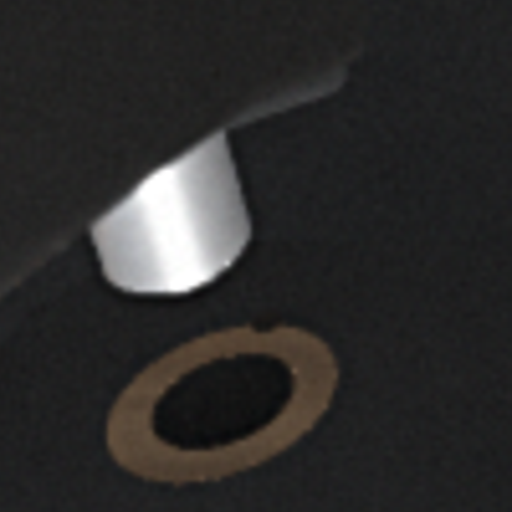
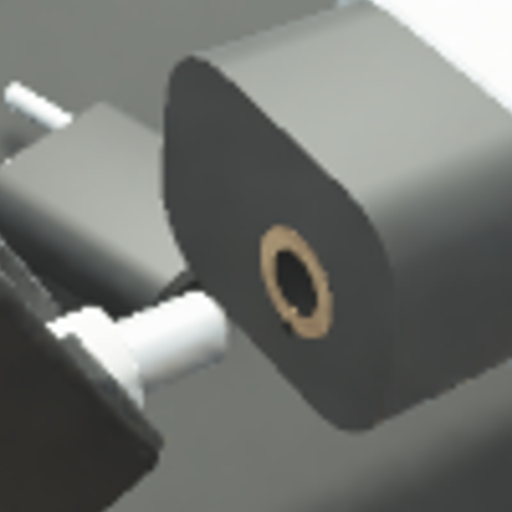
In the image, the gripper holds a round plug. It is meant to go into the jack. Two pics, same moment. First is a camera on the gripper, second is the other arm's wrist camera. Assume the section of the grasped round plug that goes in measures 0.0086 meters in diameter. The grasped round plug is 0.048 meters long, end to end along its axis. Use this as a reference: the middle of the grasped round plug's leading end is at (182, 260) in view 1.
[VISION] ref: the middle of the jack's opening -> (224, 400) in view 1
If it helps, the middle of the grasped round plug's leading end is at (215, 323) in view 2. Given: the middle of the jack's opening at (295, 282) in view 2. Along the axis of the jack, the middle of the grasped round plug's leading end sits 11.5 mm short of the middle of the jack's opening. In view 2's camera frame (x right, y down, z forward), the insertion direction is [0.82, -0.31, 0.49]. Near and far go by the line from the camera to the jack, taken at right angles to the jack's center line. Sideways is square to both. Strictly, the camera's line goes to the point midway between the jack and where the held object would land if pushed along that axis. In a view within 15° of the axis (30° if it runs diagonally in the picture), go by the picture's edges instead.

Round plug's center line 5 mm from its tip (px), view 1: (163, 199)
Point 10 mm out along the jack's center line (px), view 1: (188, 285)
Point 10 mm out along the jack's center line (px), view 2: (225, 312)
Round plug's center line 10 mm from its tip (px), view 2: (141, 354)
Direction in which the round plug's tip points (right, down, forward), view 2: [0.82, -0.31, 0.49]
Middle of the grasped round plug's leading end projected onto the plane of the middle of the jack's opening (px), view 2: (296, 288)
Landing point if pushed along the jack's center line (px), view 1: (223, 393)

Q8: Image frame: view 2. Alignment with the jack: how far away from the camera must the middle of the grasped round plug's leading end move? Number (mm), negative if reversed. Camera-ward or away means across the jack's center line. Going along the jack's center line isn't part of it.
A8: -0.3

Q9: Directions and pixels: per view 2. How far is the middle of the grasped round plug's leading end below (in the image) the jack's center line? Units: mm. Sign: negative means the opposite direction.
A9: +0.7

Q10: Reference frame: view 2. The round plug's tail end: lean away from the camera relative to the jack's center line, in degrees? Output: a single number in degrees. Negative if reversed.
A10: 0

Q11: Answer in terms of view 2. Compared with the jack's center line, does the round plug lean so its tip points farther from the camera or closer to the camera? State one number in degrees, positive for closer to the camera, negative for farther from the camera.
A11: 0

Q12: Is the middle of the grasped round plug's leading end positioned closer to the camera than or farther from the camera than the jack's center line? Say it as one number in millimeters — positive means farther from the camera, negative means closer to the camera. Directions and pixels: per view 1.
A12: +0.7
